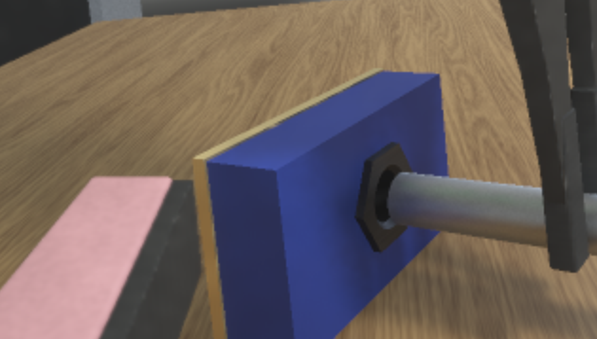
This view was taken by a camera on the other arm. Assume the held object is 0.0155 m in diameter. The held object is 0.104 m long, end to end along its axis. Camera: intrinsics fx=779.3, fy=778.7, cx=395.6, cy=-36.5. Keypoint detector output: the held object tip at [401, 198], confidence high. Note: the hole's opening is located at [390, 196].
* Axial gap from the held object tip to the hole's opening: 3.8 mm
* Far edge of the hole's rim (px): [402, 198]
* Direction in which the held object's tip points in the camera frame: [-0.84, 0.05, 0.54]
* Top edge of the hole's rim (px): [393, 170]
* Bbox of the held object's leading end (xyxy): [387, 172, 414, 224]
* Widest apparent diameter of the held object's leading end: 52 px
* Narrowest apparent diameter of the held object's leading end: 26 px
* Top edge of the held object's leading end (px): [404, 172]

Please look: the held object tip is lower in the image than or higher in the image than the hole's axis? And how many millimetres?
Lower, 0.1 mm
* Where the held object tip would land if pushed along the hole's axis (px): [390, 196]
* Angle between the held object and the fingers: 90 degrees
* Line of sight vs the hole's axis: 61 degrees

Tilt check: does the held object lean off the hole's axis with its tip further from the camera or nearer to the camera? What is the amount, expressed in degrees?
Further, 4 degrees

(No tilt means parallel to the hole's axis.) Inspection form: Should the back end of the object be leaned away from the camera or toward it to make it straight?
The back end should be leaned 4° away from the camera.

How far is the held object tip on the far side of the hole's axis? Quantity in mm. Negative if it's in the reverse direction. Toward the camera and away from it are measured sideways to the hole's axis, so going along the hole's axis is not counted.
0.1
